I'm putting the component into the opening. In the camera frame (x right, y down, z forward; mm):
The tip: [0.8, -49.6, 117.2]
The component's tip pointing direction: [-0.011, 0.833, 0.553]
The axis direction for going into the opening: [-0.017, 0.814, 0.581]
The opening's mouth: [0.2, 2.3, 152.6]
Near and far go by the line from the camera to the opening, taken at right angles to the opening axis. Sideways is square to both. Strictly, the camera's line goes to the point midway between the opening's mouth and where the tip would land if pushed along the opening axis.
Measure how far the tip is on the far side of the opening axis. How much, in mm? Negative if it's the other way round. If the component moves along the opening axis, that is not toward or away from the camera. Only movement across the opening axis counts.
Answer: 1.3
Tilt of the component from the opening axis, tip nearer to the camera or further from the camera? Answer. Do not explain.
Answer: Nearer
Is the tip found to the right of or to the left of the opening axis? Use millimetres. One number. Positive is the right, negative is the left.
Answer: -0.5
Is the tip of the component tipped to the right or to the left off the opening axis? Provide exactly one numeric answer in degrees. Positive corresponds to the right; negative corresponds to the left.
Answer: 0
